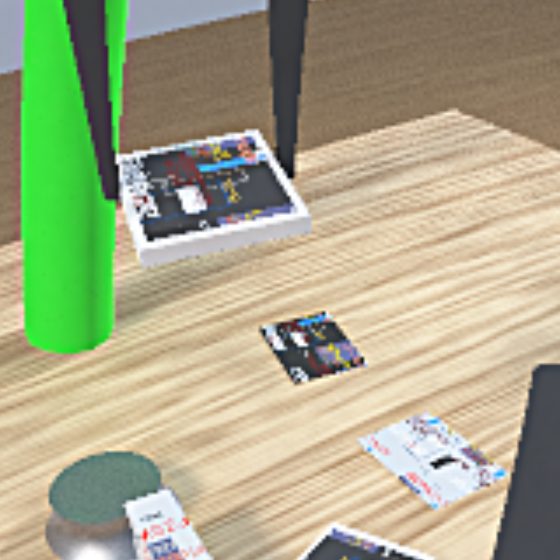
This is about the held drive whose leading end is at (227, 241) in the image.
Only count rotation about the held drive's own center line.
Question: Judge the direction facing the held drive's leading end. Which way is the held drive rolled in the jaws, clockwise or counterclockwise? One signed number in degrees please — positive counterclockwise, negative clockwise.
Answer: 5
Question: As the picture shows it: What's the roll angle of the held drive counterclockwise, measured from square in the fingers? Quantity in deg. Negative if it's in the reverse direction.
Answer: 5
